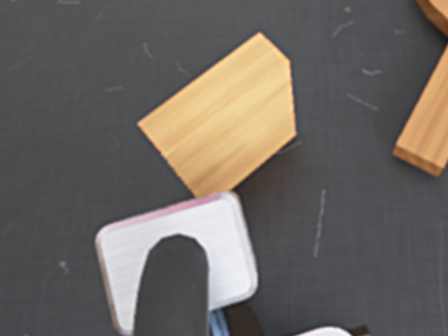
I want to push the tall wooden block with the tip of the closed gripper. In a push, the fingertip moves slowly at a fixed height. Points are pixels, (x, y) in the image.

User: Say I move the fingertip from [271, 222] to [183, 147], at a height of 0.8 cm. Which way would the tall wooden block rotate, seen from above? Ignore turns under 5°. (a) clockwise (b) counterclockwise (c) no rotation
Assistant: a
